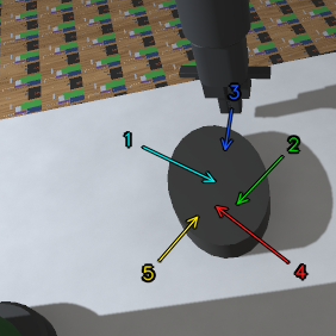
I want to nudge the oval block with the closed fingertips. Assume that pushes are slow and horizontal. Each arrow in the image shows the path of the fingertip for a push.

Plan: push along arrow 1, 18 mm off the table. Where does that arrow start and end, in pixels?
From (143, 147) to (214, 181)

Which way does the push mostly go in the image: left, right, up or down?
right

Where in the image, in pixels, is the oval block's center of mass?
(219, 187)

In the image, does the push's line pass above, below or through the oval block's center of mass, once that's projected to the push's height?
Through it

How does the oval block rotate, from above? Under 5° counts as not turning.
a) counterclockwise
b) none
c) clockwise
b
